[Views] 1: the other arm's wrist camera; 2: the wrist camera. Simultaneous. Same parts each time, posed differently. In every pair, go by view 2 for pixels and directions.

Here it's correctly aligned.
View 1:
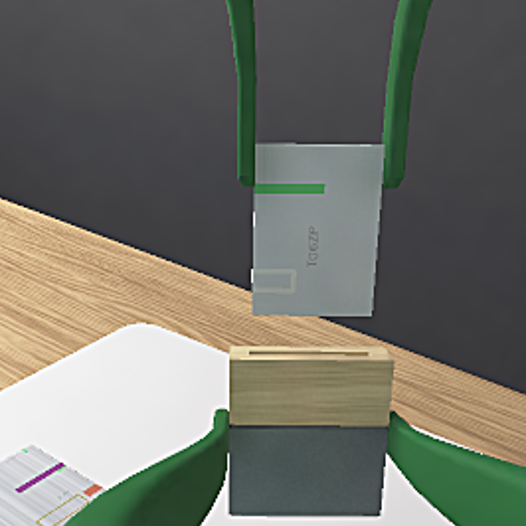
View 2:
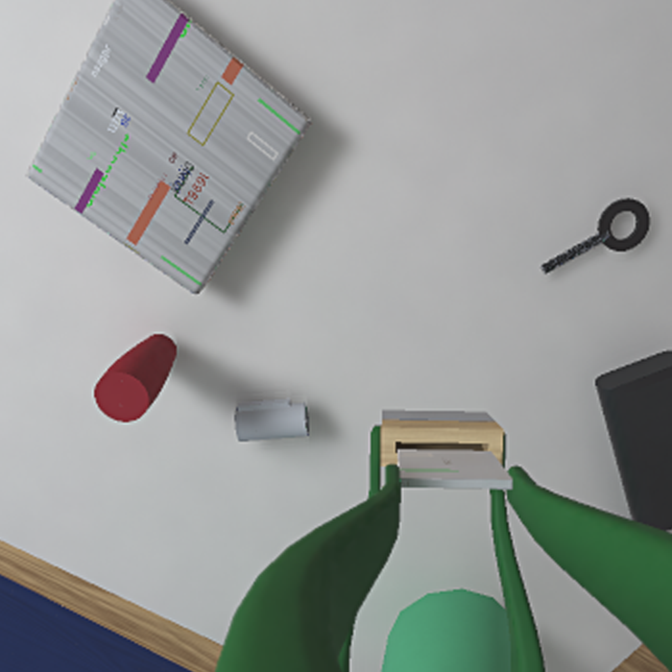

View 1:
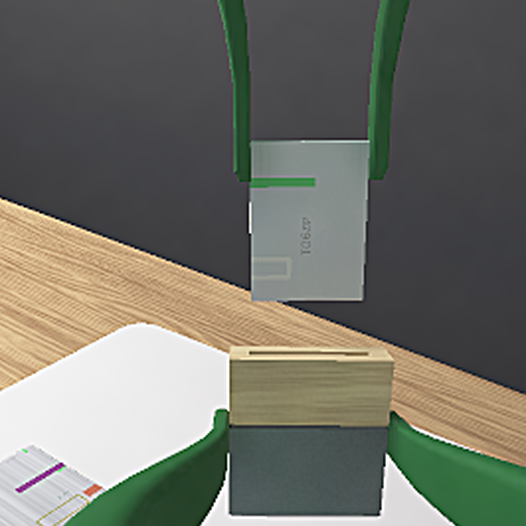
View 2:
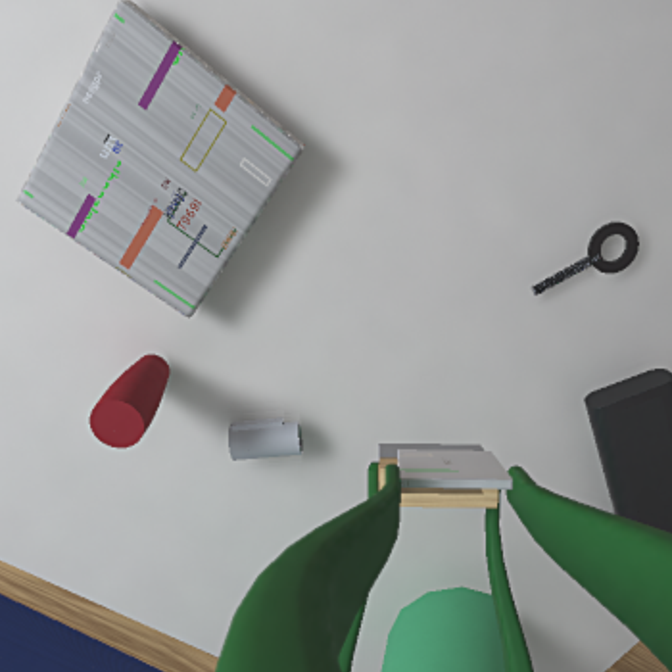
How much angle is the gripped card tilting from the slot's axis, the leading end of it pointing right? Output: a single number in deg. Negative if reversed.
1
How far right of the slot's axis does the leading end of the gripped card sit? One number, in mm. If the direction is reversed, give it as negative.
0
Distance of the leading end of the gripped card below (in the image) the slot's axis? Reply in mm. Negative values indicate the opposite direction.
-12
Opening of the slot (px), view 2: [439, 488]
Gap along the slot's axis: 9 mm

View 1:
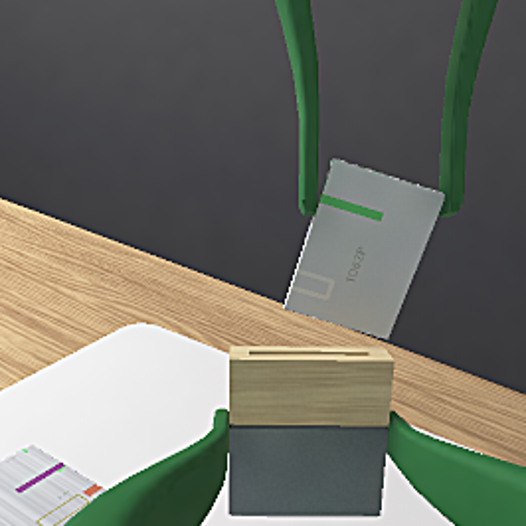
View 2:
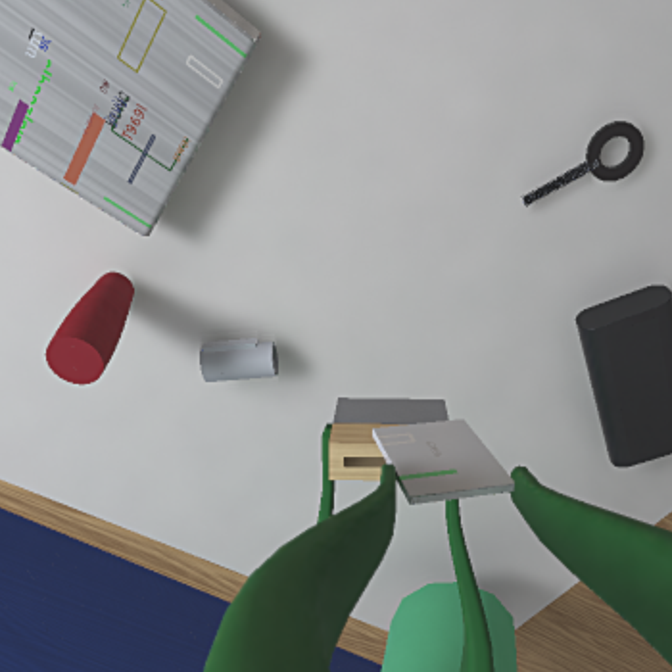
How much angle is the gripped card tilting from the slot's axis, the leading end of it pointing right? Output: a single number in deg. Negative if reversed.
-15
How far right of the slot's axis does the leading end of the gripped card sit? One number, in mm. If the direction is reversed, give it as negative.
8
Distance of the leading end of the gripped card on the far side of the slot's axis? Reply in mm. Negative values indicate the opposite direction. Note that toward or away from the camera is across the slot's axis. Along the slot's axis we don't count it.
-11
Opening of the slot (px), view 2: [390, 462]
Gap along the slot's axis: 4 mm

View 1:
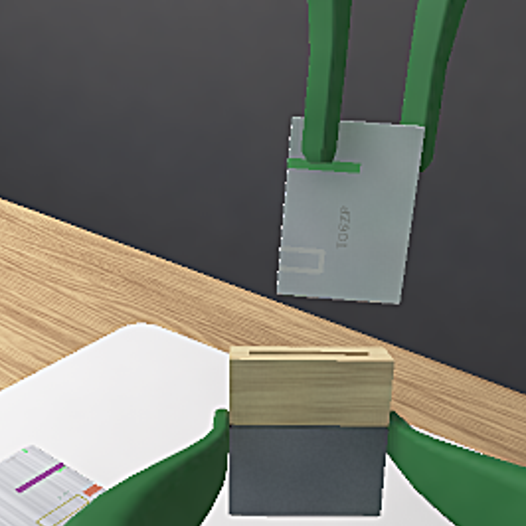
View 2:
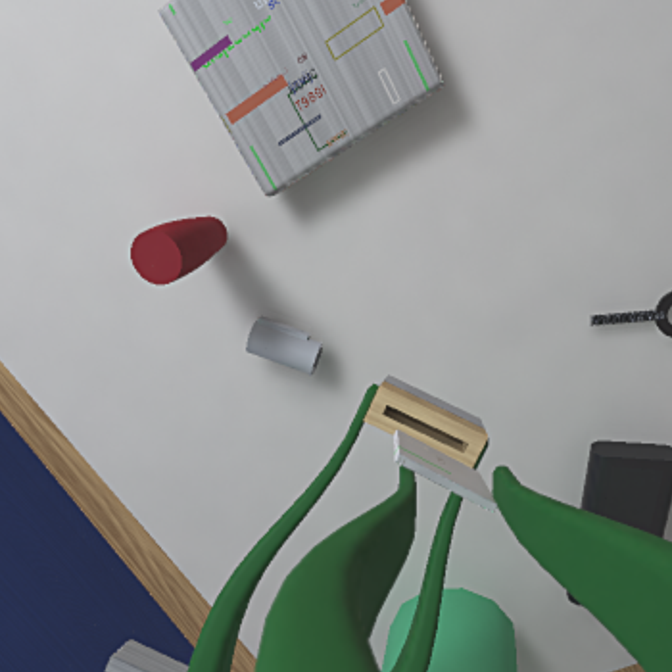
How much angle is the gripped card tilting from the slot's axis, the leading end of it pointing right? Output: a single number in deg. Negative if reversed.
-4
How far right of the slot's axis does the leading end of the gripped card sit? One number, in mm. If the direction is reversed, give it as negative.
3
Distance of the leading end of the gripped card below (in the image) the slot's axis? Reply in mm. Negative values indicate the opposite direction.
5
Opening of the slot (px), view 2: [425, 429]
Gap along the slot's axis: 12 mm
